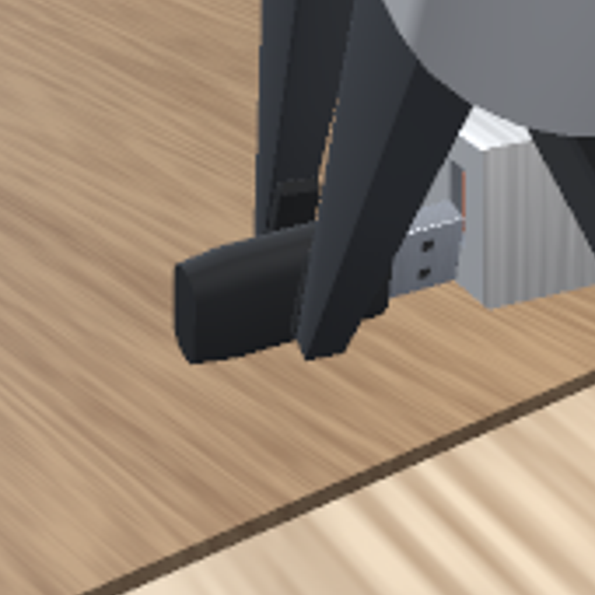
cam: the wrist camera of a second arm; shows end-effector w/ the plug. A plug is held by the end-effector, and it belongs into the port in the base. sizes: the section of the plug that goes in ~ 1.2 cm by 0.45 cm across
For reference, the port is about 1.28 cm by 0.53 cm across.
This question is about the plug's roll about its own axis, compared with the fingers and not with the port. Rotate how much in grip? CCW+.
-10°

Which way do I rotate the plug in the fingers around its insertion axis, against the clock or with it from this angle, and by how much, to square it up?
With the clock, 10°

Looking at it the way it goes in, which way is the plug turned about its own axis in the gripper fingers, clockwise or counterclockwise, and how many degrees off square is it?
10° counterclockwise

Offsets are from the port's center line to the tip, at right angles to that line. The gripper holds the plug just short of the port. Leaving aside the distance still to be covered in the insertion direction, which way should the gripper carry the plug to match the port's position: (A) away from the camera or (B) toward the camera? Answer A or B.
A

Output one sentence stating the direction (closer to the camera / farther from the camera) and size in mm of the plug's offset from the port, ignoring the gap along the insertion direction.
The plug is 9 mm closer to the camera.

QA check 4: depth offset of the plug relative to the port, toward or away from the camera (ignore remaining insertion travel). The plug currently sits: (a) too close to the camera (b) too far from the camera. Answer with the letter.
a

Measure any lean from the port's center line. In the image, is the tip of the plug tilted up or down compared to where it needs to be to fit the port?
up

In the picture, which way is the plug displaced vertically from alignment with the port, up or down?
Down

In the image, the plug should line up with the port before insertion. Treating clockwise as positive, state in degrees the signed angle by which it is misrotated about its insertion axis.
+17°

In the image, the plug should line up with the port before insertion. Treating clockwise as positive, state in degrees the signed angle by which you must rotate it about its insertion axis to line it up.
-17°
